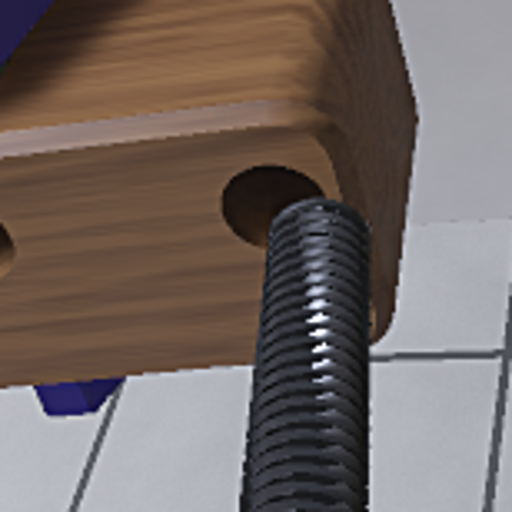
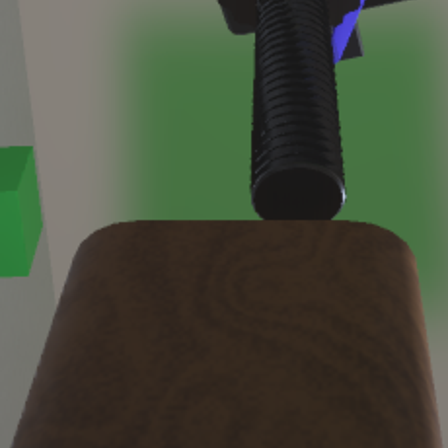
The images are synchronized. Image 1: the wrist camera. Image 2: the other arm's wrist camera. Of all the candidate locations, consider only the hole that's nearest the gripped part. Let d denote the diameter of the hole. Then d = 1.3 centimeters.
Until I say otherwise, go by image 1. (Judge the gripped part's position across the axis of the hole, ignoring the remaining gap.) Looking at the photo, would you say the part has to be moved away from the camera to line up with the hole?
Yes

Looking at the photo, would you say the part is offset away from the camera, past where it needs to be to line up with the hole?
No

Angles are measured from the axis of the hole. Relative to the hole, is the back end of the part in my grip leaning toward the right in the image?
Yes

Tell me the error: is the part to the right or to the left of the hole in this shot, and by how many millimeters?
To the right, 5.7 millimeters

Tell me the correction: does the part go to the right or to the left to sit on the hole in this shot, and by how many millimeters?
To the left, 5.7 millimeters
